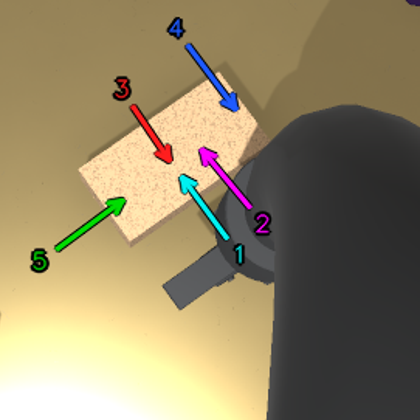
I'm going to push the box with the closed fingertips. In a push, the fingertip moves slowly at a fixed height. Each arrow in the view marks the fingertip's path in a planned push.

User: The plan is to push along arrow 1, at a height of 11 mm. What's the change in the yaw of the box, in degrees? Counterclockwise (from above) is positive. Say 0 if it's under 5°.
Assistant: 0
